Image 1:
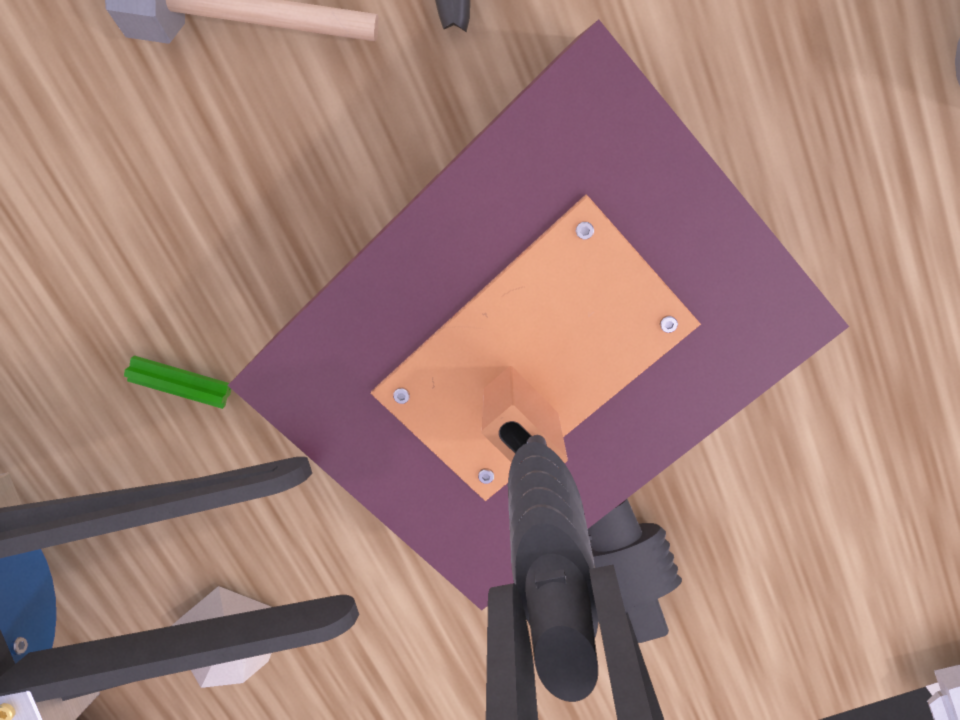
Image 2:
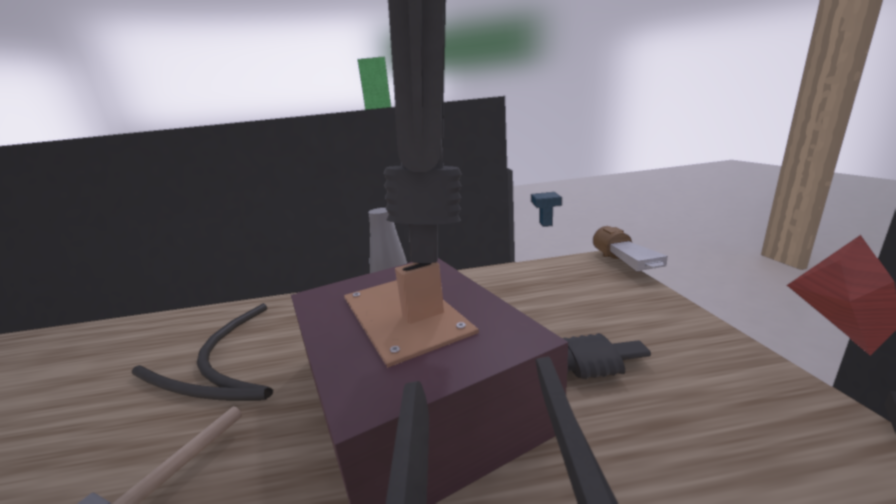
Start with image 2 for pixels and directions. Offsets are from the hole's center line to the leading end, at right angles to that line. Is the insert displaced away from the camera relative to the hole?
Yes

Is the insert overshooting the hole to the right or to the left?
right

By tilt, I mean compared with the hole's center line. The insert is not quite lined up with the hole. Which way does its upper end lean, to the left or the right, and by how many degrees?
To the right, 5°

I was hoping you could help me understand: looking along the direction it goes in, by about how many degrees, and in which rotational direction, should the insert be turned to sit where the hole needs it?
30° counterclockwise

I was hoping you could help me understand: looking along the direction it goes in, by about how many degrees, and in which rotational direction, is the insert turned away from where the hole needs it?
30° clockwise

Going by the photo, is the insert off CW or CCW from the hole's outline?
It's off 30° CW.
